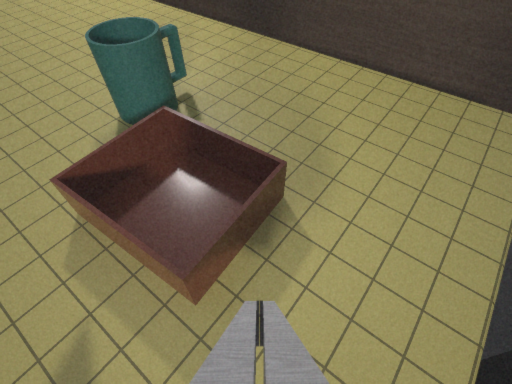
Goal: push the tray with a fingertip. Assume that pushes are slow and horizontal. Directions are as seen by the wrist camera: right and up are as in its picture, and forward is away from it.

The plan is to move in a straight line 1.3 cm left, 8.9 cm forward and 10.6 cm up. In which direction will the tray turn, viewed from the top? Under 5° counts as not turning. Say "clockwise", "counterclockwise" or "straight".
counterclockwise

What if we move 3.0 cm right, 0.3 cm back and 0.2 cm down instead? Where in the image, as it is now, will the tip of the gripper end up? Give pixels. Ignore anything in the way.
(311, 321)

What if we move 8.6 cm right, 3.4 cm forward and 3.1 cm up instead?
(381, 249)
